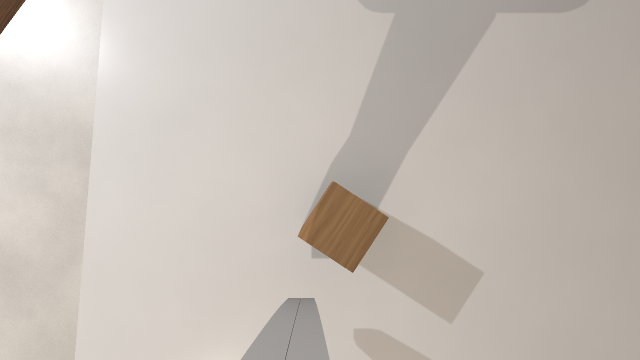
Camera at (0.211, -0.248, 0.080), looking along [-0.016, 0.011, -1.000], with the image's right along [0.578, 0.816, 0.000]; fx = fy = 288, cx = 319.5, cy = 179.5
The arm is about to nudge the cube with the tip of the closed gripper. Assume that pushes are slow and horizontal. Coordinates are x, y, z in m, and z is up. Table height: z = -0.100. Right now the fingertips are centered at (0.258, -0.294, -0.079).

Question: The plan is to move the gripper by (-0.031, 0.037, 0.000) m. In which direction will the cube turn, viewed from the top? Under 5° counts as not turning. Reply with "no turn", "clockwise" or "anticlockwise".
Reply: clockwise
